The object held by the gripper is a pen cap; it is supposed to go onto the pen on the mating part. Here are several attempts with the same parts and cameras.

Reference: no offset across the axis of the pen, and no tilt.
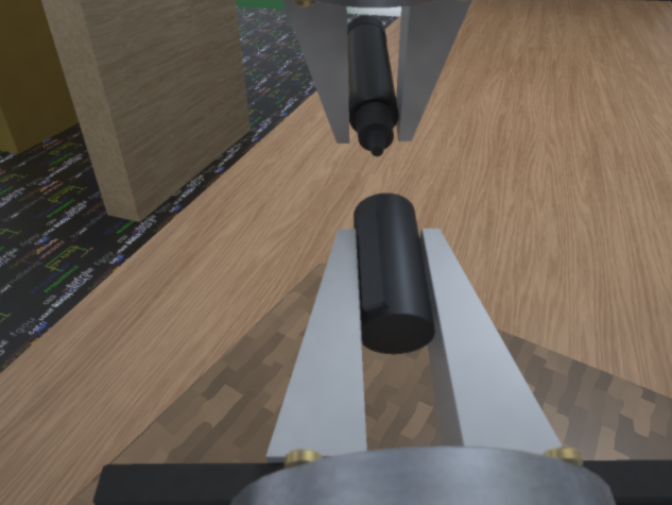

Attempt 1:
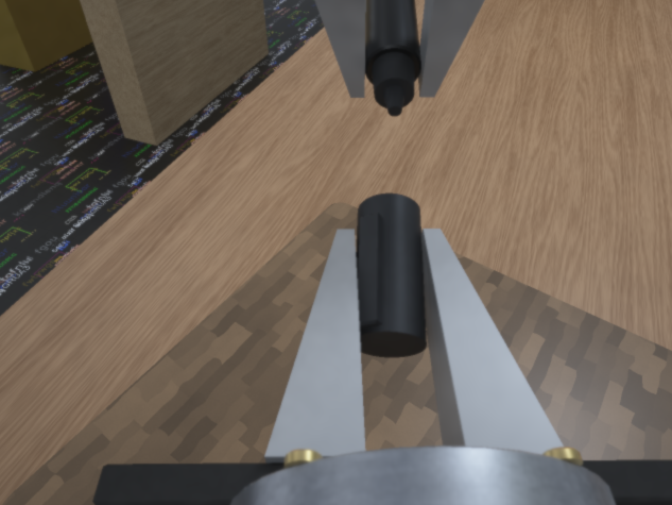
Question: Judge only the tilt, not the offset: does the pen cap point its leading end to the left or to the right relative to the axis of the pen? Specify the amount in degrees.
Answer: 1 deg right
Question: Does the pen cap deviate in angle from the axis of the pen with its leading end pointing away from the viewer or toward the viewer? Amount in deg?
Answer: 2 deg toward
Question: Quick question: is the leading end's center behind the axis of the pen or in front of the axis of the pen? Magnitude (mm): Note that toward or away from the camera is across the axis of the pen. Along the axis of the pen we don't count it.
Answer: 13.1 mm behind
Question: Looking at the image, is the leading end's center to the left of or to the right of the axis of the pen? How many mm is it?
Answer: 2.5 mm left
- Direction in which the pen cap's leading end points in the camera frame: [0.06, -0.81, 0.58]
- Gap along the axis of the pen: 22.0 mm

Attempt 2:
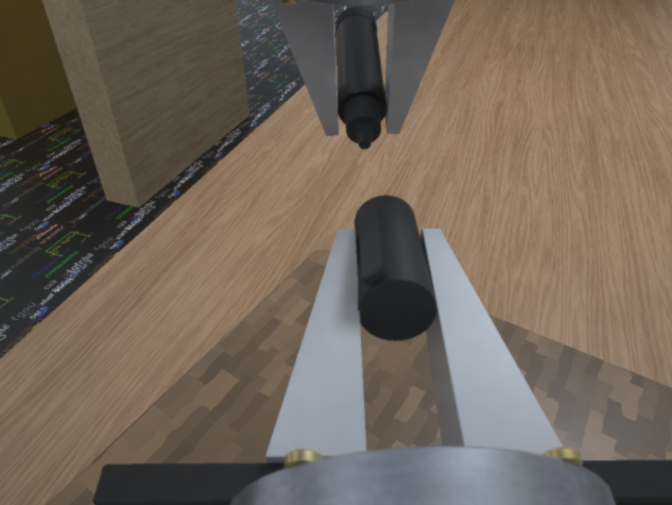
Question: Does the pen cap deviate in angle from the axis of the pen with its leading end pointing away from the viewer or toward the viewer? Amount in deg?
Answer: 17 deg away
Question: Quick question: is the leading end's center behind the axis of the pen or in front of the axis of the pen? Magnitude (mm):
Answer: 2.2 mm behind
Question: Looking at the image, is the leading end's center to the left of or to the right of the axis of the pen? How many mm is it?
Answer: 3.6 mm right
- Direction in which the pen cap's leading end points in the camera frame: [0.01, -0.48, 0.88]
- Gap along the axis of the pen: 28.7 mm

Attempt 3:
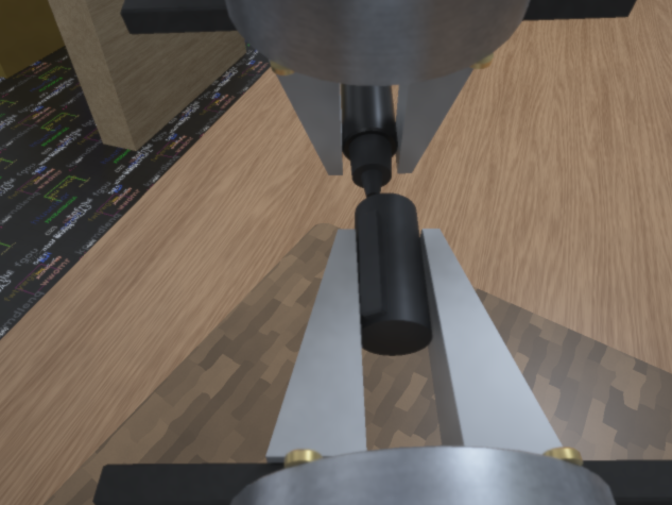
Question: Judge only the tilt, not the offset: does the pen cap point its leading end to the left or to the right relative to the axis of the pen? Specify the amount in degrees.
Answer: 1 deg right
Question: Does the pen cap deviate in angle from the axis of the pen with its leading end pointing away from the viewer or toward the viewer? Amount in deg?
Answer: 6 deg away
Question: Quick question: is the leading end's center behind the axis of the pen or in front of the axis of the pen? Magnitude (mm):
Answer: 0.5 mm behind
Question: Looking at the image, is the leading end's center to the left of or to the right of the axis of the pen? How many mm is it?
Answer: 2.8 mm right
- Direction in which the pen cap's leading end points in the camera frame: [0.01, -0.74, 0.68]
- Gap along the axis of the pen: 5.1 mm

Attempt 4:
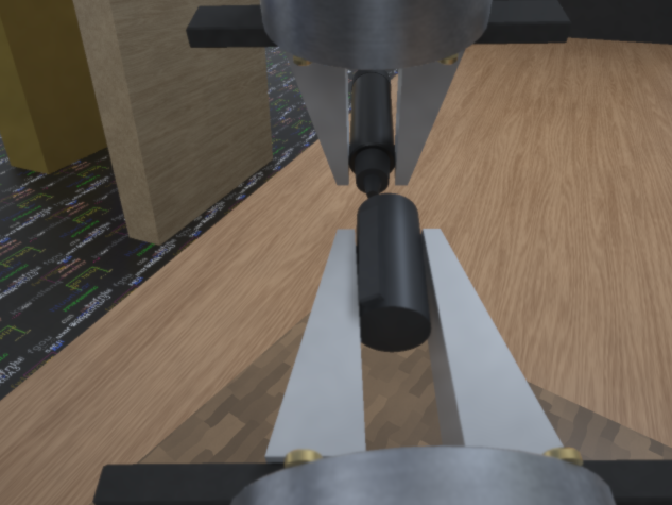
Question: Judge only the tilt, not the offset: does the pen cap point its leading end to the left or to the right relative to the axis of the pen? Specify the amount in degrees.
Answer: 0 deg
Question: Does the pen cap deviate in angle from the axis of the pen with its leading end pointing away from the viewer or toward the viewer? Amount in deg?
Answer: 0 deg
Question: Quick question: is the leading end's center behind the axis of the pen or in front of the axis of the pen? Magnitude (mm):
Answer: 13.3 mm in front
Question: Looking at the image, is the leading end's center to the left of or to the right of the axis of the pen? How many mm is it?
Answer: 4.0 mm right
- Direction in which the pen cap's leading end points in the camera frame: [0.05, -0.65, 0.76]
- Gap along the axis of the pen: 24.1 mm

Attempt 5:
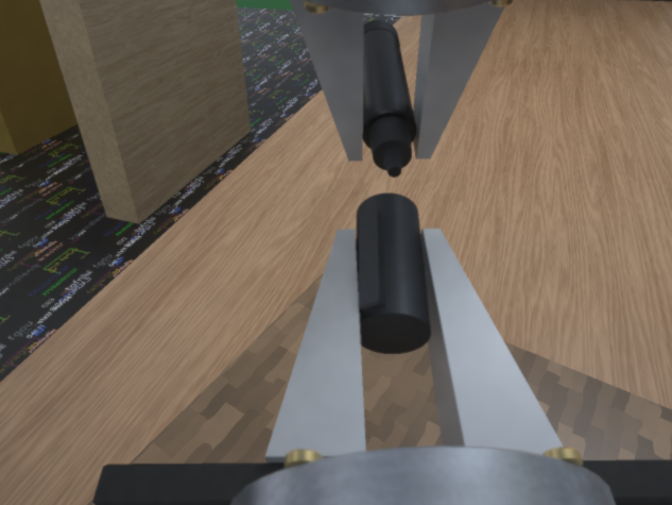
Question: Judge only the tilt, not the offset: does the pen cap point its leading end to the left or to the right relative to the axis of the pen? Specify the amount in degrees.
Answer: 3 deg right
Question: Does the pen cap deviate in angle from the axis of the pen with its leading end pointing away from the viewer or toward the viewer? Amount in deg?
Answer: 1 deg away
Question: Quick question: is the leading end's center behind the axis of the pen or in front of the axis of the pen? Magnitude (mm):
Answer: 4.6 mm behind
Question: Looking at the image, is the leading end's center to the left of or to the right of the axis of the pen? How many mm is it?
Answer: 3.2 mm left
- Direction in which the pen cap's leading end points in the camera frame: [0.04, -0.69, 0.72]
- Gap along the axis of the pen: 10.6 mm

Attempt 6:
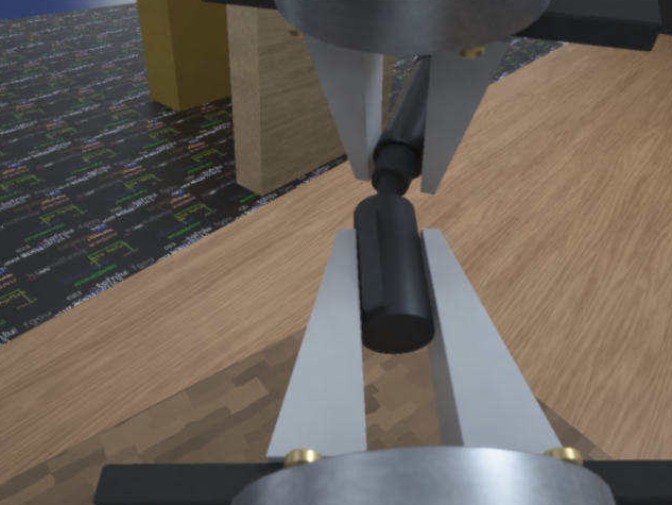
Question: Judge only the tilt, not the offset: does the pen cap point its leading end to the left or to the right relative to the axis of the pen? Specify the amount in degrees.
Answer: 19 deg left
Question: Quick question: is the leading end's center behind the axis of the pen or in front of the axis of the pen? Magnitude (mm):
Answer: 1.7 mm in front
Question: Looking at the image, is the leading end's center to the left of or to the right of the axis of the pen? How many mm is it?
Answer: 1.7 mm right
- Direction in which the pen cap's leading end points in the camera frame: [-0.01, -0.70, 0.72]
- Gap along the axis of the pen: 6.8 mm

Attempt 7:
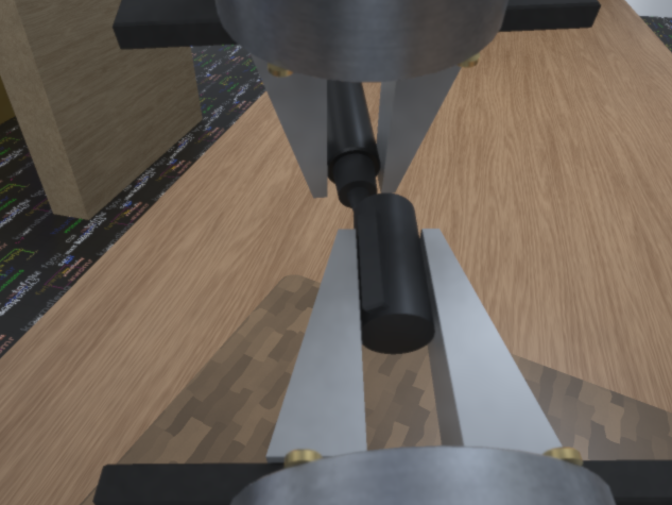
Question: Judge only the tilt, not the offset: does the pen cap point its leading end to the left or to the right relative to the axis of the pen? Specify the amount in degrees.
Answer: 4 deg right
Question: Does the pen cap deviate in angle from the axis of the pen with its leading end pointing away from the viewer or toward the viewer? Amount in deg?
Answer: 3 deg away
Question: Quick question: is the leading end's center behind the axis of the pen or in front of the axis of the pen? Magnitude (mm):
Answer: 1.0 mm in front
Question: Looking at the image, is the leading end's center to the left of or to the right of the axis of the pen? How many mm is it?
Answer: 5.7 mm right
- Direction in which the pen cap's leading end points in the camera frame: [-0.01, -0.70, 0.72]
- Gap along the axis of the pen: 2.8 mm
